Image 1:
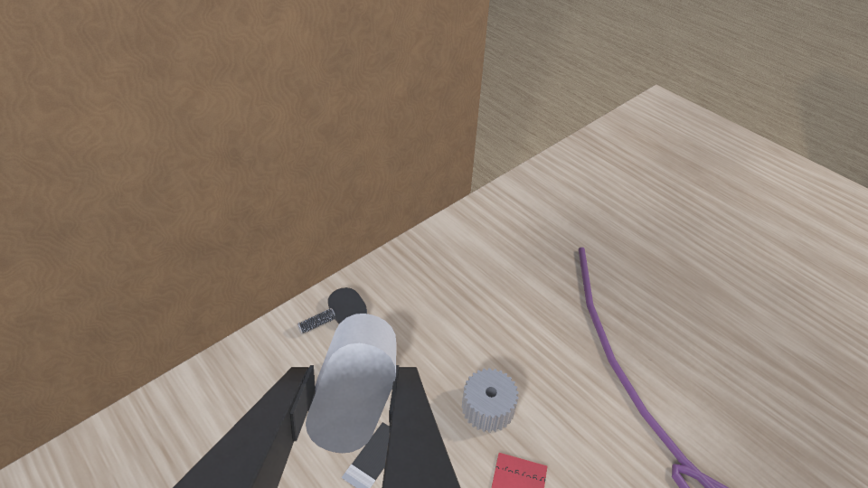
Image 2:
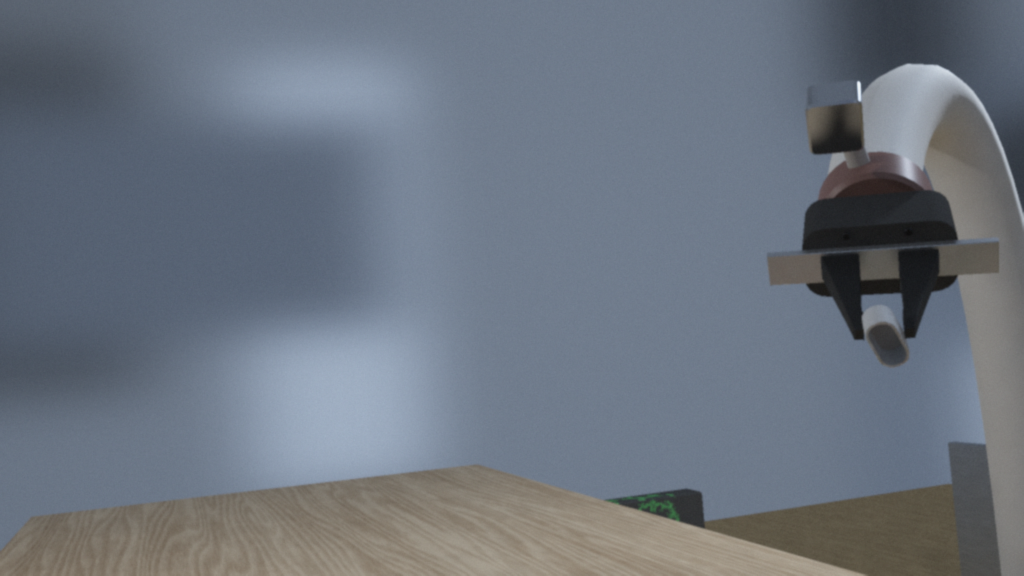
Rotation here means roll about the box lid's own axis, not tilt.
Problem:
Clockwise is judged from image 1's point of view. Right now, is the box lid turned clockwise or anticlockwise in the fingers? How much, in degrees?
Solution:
clockwise, 22 degrees
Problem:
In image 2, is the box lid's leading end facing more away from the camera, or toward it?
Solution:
toward
